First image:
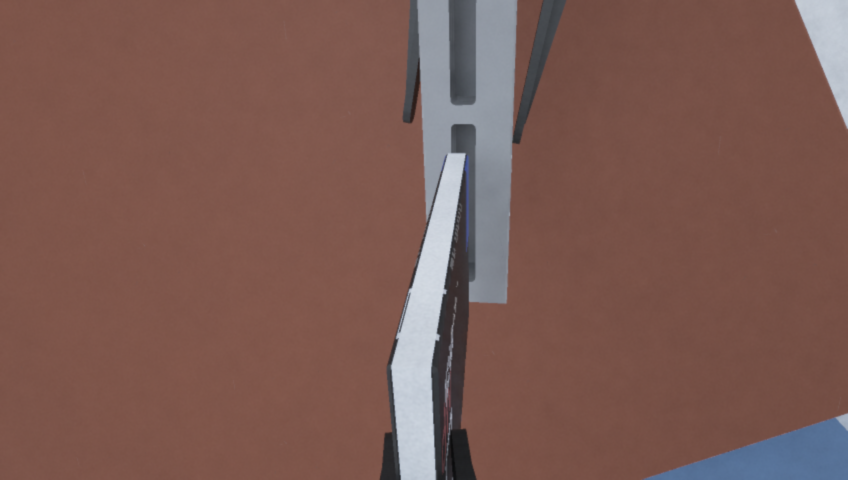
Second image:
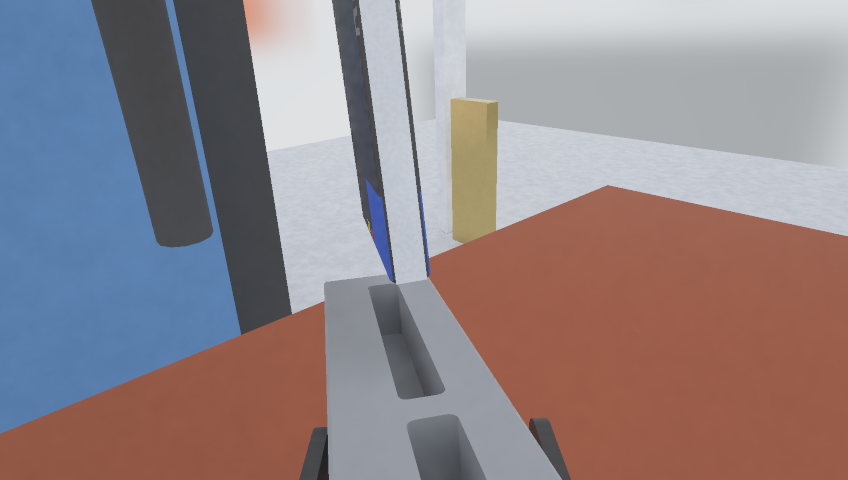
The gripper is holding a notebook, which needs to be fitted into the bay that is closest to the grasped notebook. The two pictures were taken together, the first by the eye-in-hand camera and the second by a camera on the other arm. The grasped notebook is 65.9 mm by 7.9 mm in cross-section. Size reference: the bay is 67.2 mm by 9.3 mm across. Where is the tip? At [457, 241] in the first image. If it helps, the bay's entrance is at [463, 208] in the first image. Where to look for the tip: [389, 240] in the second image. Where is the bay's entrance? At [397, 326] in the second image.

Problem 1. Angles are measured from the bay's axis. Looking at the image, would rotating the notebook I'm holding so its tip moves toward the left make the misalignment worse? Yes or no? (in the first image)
Yes

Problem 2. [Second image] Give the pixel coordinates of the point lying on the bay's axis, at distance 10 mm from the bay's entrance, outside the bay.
[394, 289]

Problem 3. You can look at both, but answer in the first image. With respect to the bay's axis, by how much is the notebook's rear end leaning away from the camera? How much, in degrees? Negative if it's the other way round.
-1

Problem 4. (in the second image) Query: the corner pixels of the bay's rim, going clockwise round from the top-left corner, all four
[367, 286], [397, 282], [447, 393], [399, 400]

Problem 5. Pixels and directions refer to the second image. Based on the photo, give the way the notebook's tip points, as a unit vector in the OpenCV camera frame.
[0.11, 0.96, 0.26]

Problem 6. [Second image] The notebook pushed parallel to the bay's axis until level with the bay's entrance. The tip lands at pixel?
[396, 320]

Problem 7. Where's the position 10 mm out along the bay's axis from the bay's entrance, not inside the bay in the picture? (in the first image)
[461, 218]

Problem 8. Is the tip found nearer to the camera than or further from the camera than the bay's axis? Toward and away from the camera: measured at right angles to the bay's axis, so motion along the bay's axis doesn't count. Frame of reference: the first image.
further

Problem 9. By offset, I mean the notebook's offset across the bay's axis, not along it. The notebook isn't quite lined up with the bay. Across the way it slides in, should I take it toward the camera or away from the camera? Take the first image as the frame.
toward

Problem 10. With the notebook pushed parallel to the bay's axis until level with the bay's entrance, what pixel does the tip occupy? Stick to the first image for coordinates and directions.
[463, 217]

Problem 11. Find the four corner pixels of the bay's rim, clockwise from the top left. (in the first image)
[450, 123], [475, 123], [475, 282], [453, 281]

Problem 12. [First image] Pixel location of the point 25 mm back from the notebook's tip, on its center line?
[453, 275]

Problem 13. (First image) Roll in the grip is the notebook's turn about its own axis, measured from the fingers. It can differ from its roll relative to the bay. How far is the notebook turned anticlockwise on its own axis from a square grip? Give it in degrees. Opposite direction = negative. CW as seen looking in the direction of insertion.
0

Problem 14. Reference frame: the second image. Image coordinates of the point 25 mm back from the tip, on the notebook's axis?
[375, 138]
